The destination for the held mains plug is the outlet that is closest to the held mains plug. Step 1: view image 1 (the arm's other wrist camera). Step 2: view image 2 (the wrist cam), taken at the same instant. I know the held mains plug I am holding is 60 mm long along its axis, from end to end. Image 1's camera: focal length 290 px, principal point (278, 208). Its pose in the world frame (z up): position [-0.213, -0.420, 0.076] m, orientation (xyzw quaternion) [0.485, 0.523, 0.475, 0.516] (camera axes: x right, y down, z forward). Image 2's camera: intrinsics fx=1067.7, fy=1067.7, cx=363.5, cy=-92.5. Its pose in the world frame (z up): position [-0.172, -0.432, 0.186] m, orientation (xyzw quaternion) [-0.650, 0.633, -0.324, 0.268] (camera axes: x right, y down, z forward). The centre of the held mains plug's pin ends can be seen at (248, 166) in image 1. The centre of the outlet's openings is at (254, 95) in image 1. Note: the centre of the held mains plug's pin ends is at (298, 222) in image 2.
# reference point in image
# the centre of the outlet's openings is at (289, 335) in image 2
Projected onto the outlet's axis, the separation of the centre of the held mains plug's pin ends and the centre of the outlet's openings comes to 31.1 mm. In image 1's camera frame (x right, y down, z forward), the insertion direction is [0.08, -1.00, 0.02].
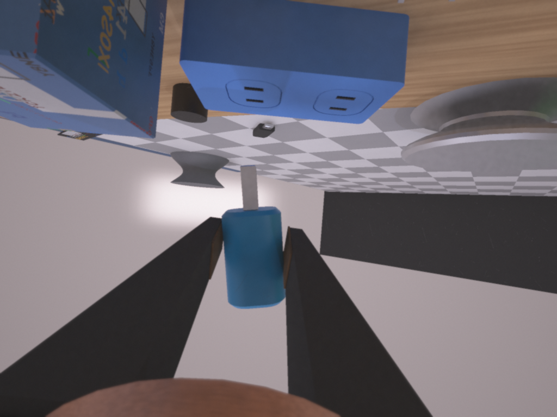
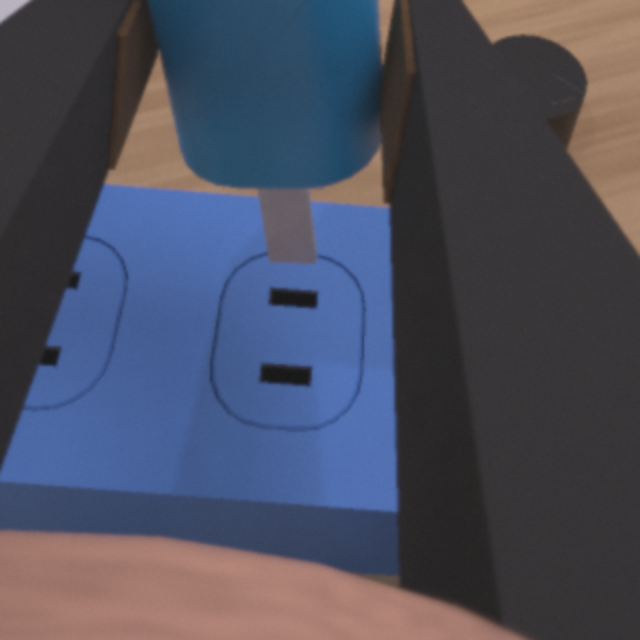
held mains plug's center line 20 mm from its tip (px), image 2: (284, 119)
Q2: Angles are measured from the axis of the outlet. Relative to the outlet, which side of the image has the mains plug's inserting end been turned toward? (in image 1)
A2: Left
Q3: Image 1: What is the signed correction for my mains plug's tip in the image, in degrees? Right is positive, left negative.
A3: 8.4°
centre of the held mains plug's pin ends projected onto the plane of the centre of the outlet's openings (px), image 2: (289, 334)
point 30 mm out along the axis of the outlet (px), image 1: (248, 163)
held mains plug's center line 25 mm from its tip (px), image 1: (252, 223)
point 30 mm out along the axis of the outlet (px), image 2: (297, 227)
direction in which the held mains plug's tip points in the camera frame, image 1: [-0.06, -0.99, -0.09]
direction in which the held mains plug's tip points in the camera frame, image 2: [0.05, 0.83, 0.56]
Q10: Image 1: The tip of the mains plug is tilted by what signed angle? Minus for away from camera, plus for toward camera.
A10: +5.4°
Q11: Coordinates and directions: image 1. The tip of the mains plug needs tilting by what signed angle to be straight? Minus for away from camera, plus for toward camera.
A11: -5.4°
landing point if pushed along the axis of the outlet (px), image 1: (254, 95)
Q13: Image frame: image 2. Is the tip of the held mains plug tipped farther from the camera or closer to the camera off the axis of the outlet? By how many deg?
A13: 6.1° closer
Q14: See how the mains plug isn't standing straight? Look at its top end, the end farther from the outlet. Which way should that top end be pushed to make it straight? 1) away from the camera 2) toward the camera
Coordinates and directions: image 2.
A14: 2
